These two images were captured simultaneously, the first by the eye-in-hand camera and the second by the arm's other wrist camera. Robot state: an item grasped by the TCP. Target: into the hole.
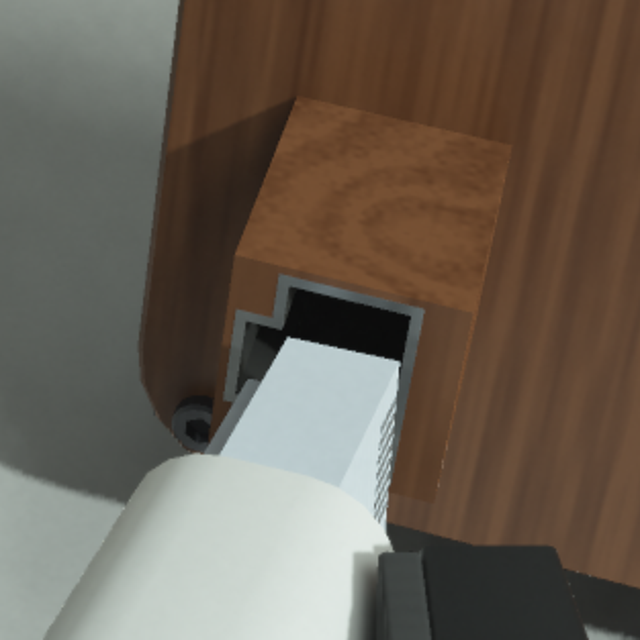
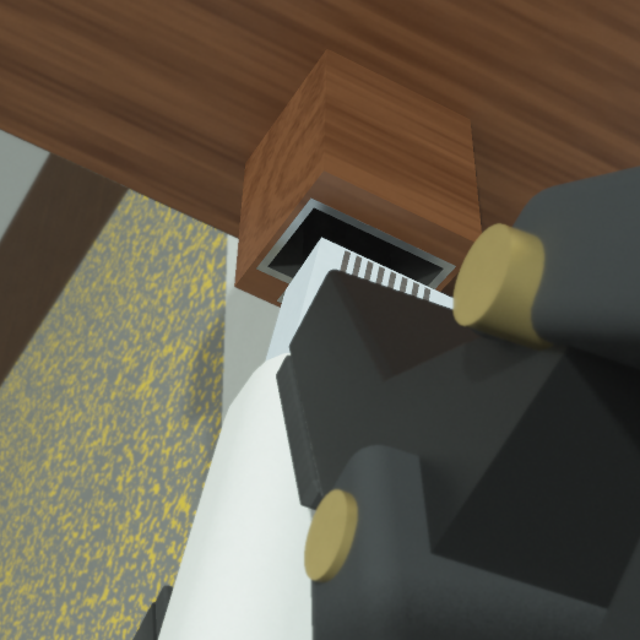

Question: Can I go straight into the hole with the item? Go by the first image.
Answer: Not yet. Tilt the item's tail end 6.0 degrees right and 6.6 degrees away from the camera, pivoting on its tip. Turn it 5.7 degrees clockwise, as seen from its tail end. Shift the item 1 mm left and 1 mm toward the camera. Then push it straight in.
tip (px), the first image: (337, 433)
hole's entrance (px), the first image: (335, 381)
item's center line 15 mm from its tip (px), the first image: (261, 585)
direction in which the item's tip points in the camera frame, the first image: [0.33, -0.30, 0.90]
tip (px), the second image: (368, 292)
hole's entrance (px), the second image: (354, 267)
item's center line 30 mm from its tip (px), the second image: (300, 591)
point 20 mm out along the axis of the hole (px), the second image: (354, 445)
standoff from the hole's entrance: 4 mm
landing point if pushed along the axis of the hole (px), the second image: (368, 263)
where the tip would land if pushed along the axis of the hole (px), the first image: (349, 394)
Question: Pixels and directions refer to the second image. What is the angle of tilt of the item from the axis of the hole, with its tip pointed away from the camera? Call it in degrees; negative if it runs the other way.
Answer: -0.6
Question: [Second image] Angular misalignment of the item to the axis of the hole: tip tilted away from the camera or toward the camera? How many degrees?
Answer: toward, 0.6 degrees
